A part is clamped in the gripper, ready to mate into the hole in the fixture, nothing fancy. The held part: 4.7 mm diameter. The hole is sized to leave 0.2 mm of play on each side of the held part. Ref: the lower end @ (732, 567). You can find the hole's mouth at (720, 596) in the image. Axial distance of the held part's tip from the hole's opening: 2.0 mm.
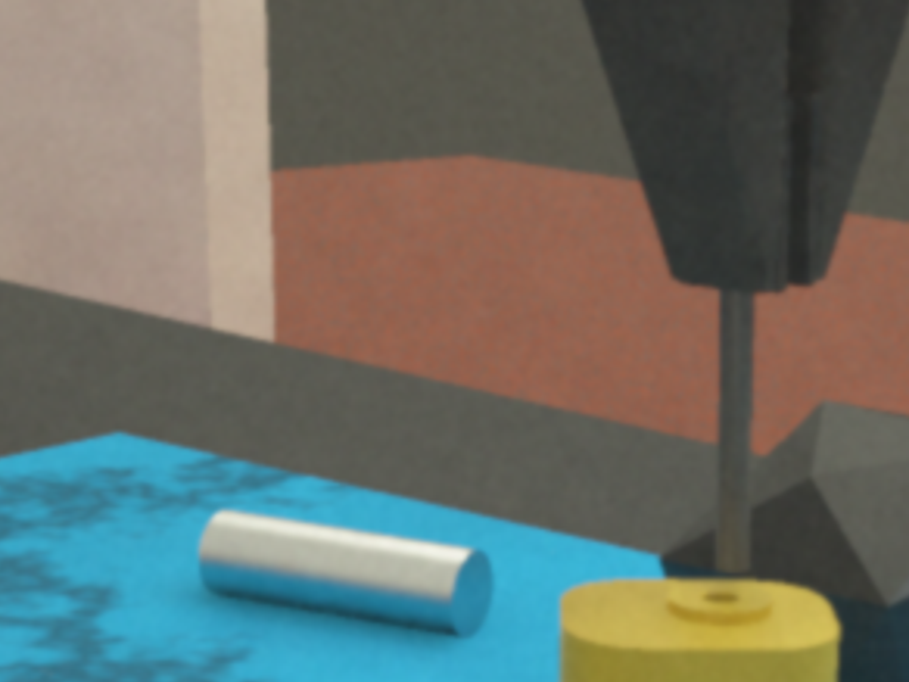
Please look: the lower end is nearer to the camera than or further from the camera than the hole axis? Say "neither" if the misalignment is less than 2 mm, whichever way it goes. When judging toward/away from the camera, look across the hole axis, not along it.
further
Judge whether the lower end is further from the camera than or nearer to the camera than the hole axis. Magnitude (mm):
7.6 mm further
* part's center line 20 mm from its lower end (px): (735, 427)
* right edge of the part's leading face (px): (749, 567)
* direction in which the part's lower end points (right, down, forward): [-0.03, 0.93, 0.36]
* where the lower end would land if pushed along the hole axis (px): (732, 581)
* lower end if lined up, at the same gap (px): (720, 582)
